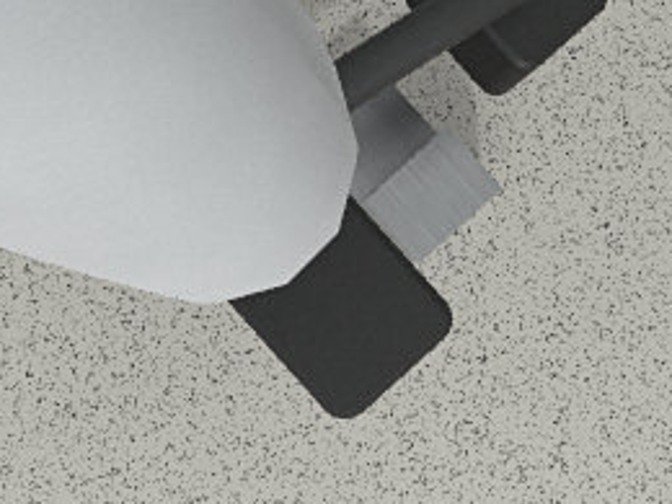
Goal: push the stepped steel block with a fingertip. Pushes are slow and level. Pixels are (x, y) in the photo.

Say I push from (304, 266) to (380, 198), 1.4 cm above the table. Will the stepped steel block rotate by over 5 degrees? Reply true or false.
false
